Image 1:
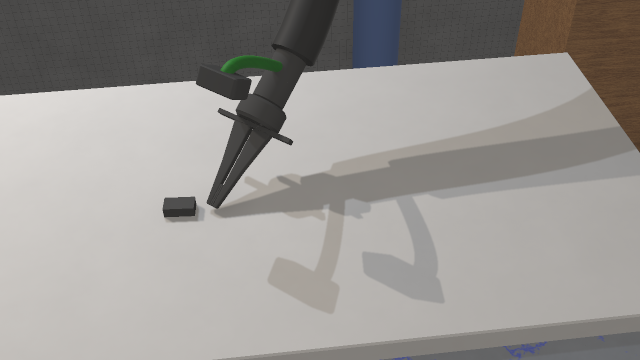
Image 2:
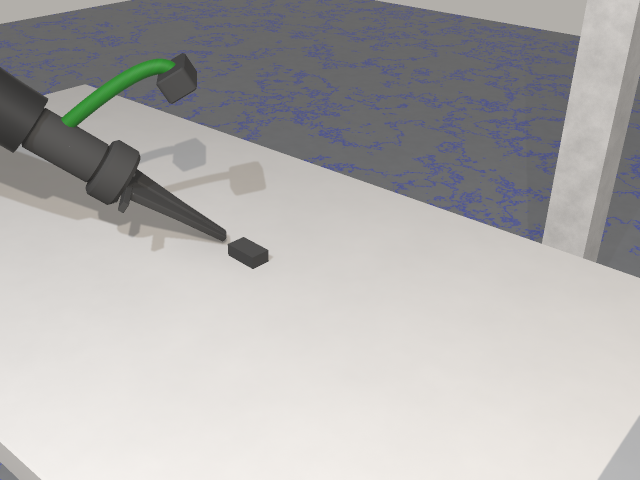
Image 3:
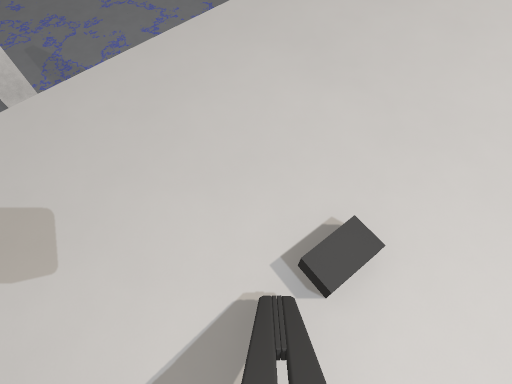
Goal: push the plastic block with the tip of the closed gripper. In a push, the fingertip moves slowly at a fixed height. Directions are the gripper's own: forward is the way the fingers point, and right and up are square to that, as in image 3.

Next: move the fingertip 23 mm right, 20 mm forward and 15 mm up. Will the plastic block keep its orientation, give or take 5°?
No

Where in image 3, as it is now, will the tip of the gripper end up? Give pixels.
[320, 248]

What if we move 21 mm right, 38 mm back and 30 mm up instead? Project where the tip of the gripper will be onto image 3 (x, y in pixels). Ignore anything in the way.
[352, 313]

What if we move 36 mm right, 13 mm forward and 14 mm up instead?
[350, 257]

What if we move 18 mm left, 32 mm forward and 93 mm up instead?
[239, 80]
